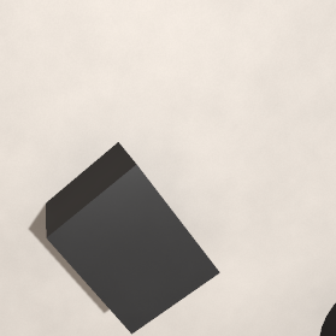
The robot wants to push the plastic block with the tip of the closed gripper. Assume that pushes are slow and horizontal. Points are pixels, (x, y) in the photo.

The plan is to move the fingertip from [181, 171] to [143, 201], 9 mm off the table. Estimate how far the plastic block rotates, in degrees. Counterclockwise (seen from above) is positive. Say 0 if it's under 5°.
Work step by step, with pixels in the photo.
In the photo, it goes mostly left.
The center of mass is at [124, 234]. Projected to the push's height, it's at [119, 221].
The push's line passes through the center of mass.
Pushing left, through the center of mass, slides it with almost no turn.
Answer: 0
